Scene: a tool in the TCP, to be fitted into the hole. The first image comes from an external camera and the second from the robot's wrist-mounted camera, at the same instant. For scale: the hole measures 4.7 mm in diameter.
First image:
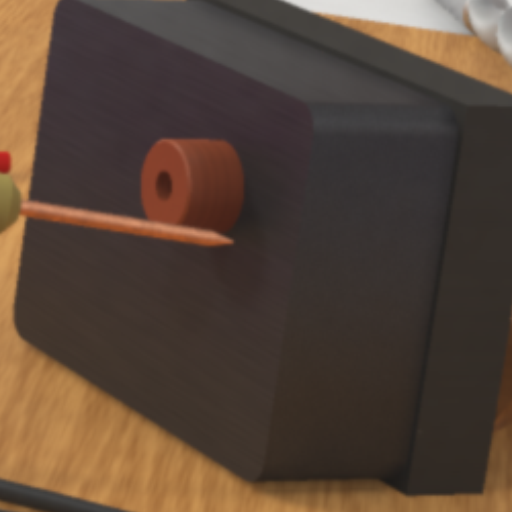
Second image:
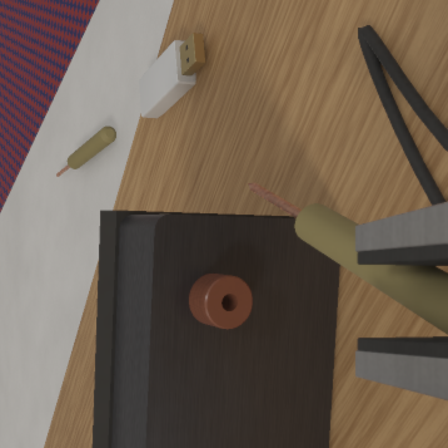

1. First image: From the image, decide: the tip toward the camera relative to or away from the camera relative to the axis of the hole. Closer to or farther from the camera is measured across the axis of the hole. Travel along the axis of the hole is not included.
Toward

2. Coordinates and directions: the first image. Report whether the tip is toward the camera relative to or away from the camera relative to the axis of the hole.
Toward

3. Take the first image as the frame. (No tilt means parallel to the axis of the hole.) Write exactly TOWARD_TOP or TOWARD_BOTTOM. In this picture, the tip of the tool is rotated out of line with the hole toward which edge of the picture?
TOWARD_BOTTOM

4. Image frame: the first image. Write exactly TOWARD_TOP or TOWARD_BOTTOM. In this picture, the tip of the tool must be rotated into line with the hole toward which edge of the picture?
TOWARD_TOP

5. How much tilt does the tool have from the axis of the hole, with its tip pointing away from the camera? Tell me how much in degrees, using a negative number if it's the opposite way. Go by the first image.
-15

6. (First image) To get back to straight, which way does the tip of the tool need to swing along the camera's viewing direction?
Away from the camera
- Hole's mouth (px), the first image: (163, 186)
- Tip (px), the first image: (232, 242)
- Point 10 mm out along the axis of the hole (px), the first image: (106, 185)
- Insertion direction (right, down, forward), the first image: [0.92, 0.04, 0.40]
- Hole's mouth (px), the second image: (229, 302)
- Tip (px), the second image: (248, 183)
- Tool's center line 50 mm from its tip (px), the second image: (352, 246)
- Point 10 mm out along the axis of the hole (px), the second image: (249, 306)
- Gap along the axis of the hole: 7 mm
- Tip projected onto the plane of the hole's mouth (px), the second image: (235, 184)
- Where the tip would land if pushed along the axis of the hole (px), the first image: (272, 242)
